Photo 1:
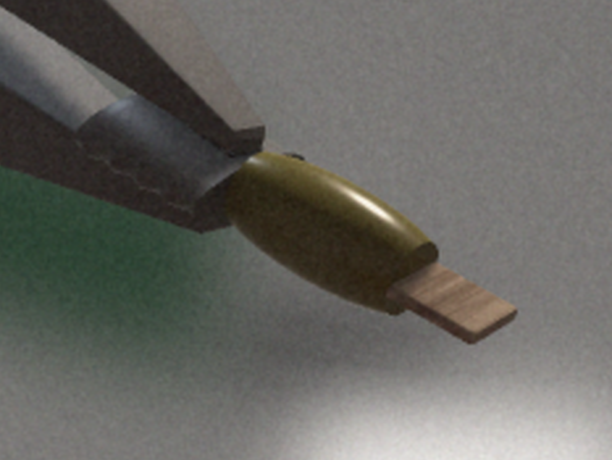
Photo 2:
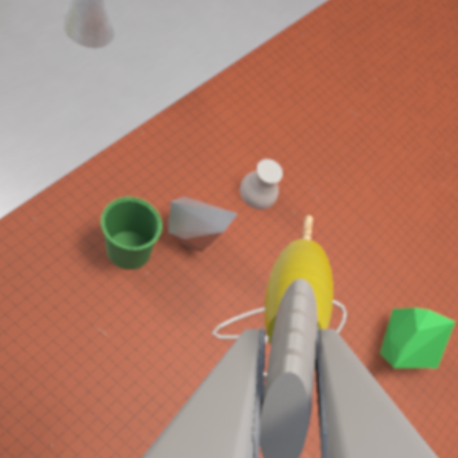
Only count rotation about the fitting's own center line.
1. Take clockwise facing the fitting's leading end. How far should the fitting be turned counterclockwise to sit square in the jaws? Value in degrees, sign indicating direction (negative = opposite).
-5

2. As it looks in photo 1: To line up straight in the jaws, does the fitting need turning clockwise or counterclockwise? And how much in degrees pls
Clockwise, 5°

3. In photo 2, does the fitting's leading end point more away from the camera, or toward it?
Away
